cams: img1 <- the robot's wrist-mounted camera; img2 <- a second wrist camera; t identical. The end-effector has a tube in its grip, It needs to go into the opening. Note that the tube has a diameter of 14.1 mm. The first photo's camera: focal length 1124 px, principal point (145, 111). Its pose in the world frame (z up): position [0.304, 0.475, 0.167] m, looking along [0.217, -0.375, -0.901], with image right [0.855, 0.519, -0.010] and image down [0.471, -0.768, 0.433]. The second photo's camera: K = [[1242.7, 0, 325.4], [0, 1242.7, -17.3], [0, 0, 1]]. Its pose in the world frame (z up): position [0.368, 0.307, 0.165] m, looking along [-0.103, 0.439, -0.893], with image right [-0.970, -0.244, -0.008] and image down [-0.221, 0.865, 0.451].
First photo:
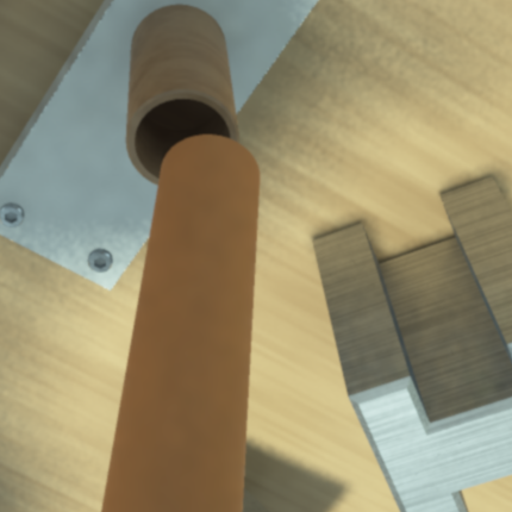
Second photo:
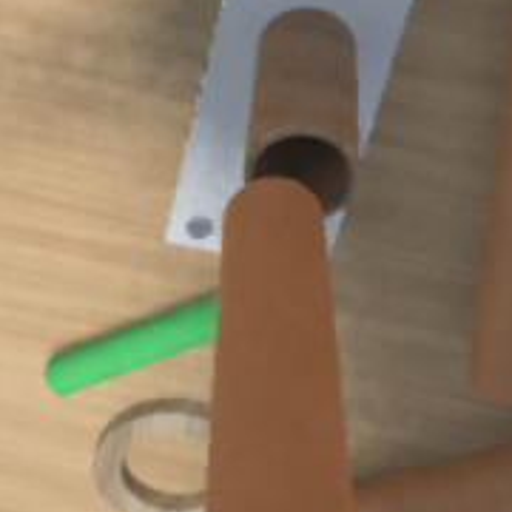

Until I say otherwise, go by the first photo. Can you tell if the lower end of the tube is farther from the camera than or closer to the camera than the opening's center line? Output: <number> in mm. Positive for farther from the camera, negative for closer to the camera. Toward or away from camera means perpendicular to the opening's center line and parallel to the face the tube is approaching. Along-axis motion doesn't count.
1
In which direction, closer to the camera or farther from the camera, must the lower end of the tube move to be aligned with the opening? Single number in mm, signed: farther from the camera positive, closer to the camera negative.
-1
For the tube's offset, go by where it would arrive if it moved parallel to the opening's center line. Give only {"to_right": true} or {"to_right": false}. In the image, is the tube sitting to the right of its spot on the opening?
{"to_right": true}
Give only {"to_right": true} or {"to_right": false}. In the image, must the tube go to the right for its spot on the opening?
{"to_right": false}
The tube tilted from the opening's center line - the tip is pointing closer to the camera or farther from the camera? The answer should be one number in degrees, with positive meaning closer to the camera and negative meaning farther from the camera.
8
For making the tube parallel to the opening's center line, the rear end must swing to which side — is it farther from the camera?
No
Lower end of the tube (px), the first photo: (210, 175)
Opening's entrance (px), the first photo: (182, 142)
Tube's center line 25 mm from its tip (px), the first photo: (196, 297)
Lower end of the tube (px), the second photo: (273, 223)
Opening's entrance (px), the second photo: (301, 176)
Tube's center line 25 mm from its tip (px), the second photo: (275, 323)
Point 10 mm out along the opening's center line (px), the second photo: (299, 219)
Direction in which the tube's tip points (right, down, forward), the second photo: [-0.05, -0.29, 0.96]
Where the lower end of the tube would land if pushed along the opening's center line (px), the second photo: (276, 181)
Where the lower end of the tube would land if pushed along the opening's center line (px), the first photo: (207, 143)
